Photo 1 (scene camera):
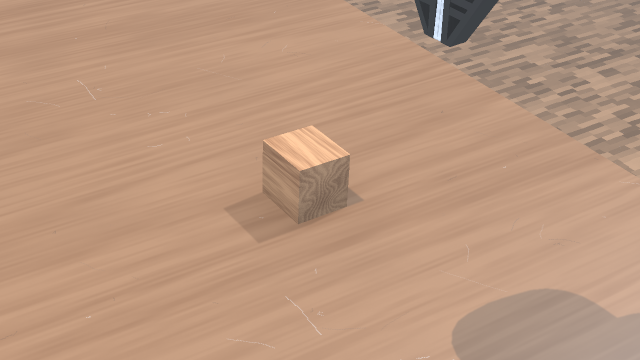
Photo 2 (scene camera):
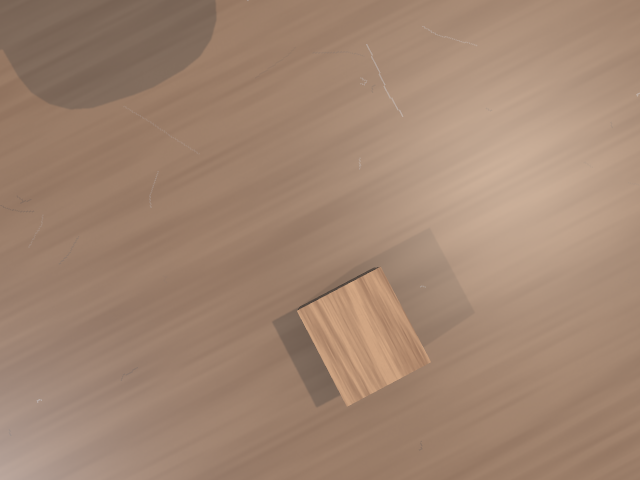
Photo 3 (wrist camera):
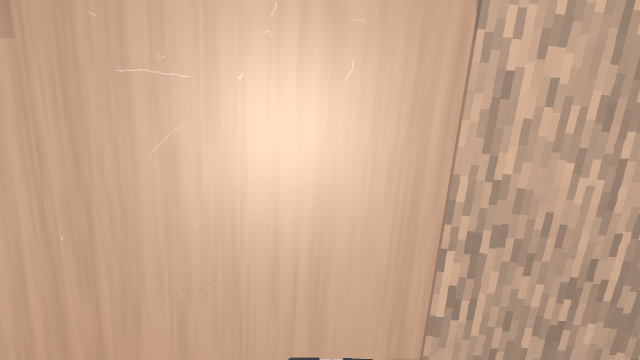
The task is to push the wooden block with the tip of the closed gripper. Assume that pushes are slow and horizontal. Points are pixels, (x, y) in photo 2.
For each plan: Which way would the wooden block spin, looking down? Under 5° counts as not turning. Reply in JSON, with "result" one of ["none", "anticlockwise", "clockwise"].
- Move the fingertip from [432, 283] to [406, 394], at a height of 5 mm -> {"result": "clockwise"}
